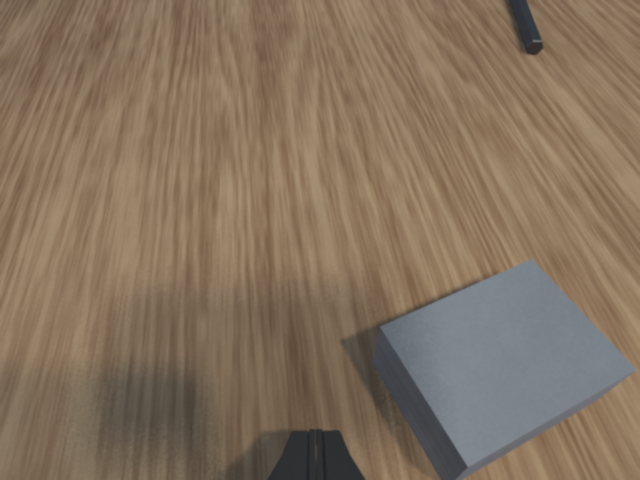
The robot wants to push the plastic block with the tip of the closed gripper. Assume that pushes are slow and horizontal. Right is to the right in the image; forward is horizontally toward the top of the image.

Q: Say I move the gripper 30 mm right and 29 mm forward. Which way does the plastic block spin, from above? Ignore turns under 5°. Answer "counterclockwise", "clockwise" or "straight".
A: clockwise
